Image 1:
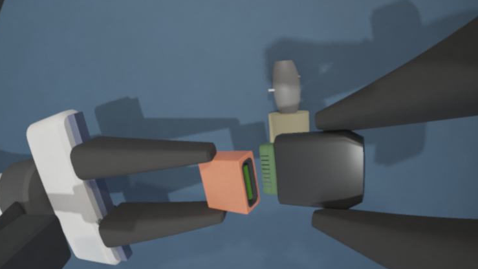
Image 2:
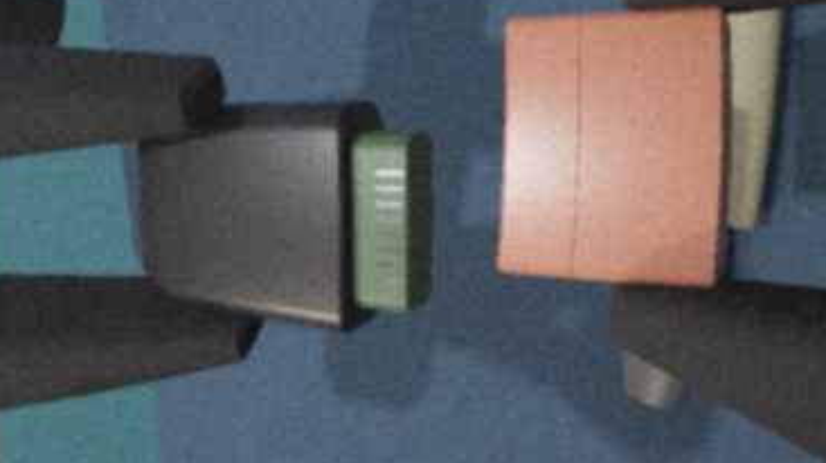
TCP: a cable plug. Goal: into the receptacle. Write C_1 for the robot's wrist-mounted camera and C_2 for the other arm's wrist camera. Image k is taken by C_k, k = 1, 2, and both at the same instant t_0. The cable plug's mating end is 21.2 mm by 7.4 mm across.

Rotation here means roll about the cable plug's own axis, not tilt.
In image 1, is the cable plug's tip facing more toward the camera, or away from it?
Away
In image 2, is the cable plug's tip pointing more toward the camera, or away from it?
Toward
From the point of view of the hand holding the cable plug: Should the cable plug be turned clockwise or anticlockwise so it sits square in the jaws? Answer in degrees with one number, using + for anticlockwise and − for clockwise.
-16
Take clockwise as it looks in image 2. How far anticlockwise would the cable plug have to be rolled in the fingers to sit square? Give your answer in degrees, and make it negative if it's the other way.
16
